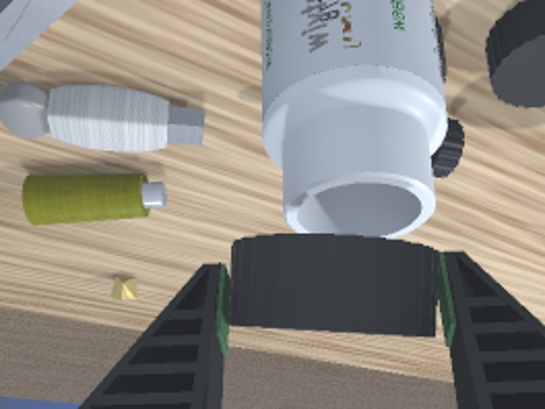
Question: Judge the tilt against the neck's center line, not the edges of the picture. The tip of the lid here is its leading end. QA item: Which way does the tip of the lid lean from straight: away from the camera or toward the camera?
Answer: The tip leans 16.4° toward the camera.

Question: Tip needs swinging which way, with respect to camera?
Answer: Away from the camera.

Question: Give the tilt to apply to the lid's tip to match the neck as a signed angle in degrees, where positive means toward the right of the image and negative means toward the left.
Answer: -6.2°

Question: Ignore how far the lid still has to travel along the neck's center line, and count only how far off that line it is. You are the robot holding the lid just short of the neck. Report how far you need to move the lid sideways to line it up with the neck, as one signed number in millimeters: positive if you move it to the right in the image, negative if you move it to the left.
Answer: +6 mm

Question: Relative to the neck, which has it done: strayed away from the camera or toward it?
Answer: toward
